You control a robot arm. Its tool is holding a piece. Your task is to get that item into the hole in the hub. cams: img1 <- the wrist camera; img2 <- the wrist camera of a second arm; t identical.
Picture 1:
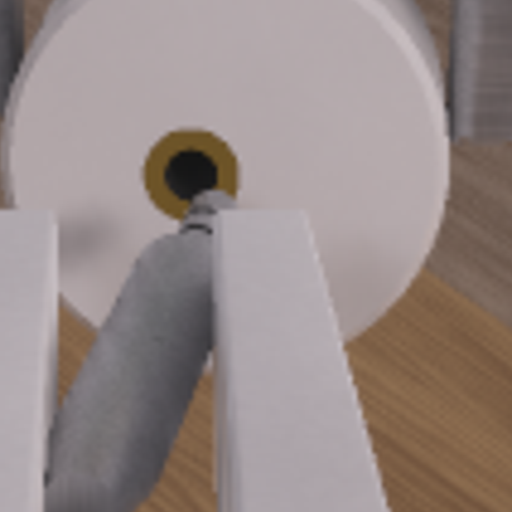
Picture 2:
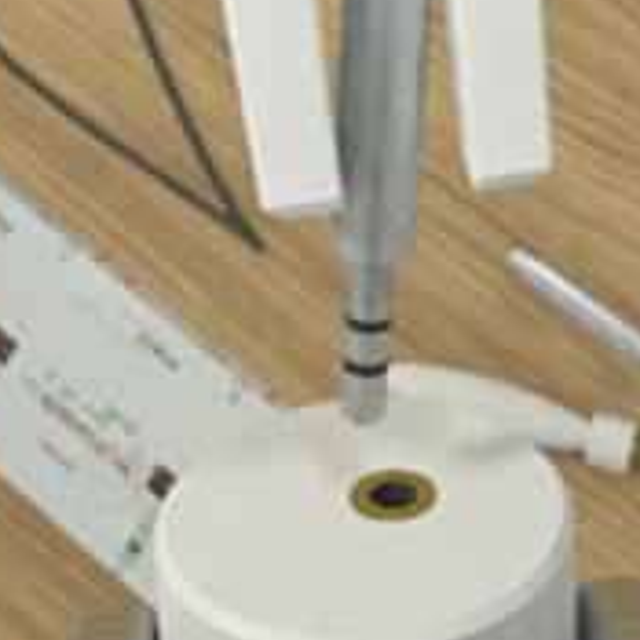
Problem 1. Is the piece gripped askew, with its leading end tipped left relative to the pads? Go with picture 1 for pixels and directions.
No

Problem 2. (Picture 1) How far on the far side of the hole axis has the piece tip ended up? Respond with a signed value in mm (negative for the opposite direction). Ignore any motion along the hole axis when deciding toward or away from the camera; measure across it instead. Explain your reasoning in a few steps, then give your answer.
Picture 1: leading end at [215, 211], hole at [191, 175]
Picture 2: leading end at [362, 418], hole at [392, 495]
Let g be the gap along the axis, d the offset away from picture 1's camera, and s the offset to the right in picture 1
s ≈ 2.2 mm
In picture 1 it looks 2.1 mm out along the axis: 0.29 g + 0.96 d - 0.02 s = 2.1
In picture 2 it looks 5.6 mm out along the axis: 0.84 g + 0.53 d + 0.08 s = 5.6
Solving: g = 6.2 mm, d = 0.3 mm
Final answer: 0.3

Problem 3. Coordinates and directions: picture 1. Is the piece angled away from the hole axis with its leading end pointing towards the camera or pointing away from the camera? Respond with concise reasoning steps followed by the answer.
If it were straight, the piece would be seen about 18° from end-on
It's seen about 21° from end-on
Its rear end leans 21 - 18 = 3° away from the camera, so its leading end points towards the camera
Final answer: Towards

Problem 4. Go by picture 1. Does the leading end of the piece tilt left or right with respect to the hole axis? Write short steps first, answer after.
Leading end at [215, 211]
30 mm back along its center line: [139, 376]
If it were straight, that would be at [187, 365]
The difference has a component of 44.7 px left
At about 16.87 px/mm, that's 44.7 / 16.87 = 2.6 mm
Its rear end leans asin(2.6 / 30) = 5° that way, so its leading end points right
Final answer: Right

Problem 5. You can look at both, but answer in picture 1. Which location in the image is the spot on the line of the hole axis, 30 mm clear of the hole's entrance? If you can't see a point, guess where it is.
[160, 317]

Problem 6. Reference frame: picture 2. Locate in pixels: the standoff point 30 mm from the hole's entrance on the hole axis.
[378, 129]

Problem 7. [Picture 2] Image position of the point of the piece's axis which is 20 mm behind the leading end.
[377, 171]

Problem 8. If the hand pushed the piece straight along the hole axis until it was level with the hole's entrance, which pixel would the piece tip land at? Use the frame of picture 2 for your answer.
[366, 492]

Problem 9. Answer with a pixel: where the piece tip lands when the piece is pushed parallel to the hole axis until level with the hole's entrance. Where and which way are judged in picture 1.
[220, 185]
